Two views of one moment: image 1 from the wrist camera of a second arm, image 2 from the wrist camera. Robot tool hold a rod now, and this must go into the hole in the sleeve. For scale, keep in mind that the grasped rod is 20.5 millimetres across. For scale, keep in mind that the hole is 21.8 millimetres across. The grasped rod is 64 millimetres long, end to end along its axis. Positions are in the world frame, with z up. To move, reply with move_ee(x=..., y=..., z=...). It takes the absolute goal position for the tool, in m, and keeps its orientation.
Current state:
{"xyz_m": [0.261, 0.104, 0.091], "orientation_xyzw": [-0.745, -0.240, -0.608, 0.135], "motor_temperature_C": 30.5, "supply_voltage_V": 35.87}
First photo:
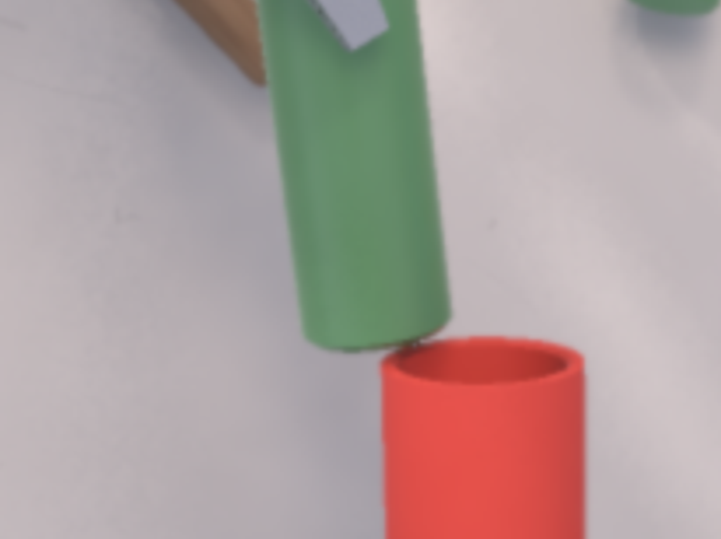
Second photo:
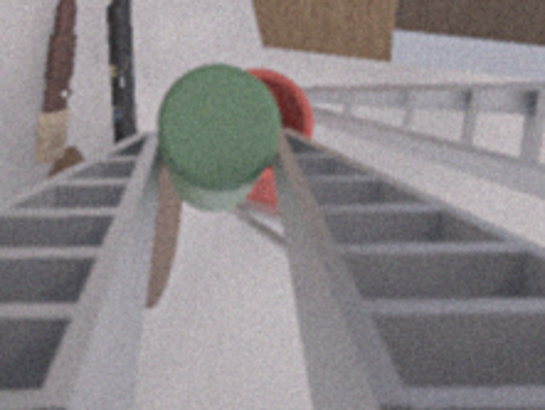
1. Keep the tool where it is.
move_ee(x=0.261, y=0.104, z=0.091)
